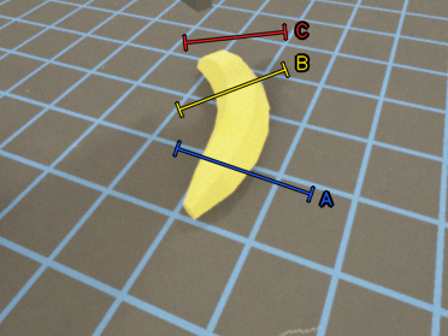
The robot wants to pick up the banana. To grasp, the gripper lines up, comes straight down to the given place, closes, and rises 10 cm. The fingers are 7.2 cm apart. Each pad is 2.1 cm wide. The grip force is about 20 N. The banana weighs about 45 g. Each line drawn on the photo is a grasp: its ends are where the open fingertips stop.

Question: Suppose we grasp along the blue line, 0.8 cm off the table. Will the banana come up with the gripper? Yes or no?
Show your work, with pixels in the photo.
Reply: Open fingertips: (177, 148) and (310, 194)
Way in: clear.
The fingers overlap it by 1.6 cm from their tips.
Width at the pads: 2.8 cm
Once gripped, the pads press on it about 10° from head-on.
Weight: about 45 g
Center of mass: (232, 111), 3.4 cm horizontally from the middle of where it's gripped
The pads can hold that.
Answer: Yes
